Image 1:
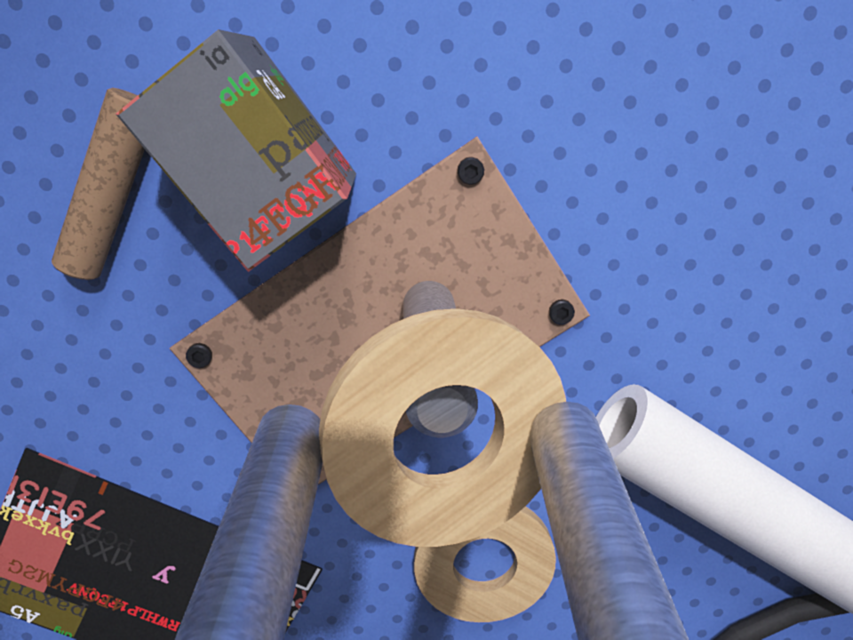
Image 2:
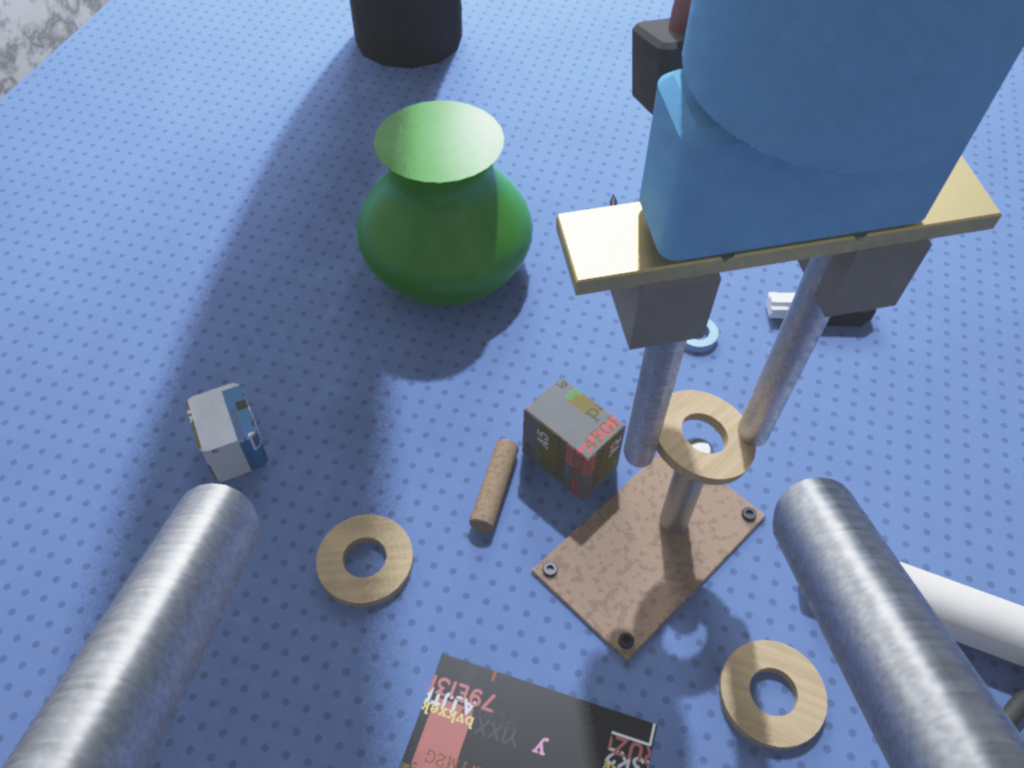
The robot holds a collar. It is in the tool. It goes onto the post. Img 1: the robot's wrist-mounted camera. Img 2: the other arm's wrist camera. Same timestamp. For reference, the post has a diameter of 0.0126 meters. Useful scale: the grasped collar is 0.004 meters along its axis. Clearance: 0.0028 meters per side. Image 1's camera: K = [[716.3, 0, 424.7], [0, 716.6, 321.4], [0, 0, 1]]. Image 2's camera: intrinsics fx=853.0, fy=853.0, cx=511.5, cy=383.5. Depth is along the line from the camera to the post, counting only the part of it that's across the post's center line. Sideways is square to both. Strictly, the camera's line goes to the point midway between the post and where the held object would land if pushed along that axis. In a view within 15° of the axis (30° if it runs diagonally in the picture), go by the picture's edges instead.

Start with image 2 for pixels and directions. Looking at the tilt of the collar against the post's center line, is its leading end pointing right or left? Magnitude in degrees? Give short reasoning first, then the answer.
Leading end at (700, 439)
10 mm back along its center line: (711, 424)
If it were straight, that would be at (705, 424)
The difference has a component of 5.1 px right
At about 2.83 px/mm, that's 5.1 / 2.83 = 1.8 mm
Its rear end leans asin(1.8 / 10) = 10° that way, so its leading end points left
=> 10° left

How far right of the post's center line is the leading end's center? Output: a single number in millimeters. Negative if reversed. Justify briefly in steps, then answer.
Leading end at (700, 439), post at (698, 448)
Gap along the axis ≈ 5.8 mm
Pushed straight on, it lands at (697, 448)
Its miss has a component of 1.4 px left
Scale that way ≈ 2.72 px/mm
Offset = 1.4 / 2.72 = 0.5 mm
=> -0.5

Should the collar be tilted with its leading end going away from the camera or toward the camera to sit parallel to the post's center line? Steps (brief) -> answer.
If it were straight, the collar would be seen about 35° from end-on
It's seen about 43° from end-on
Its rear end leans 43 - 35 = 8° away from the camera, so its leading end points toward the camera
=> Away
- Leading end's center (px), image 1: (441, 425)
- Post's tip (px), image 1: (442, 410)
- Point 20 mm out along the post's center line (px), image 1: (450, 473)
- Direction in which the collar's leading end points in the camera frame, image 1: [-0.25, -0.32, 0.91]
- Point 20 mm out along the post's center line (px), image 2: (709, 418)
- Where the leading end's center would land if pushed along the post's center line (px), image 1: (439, 409)
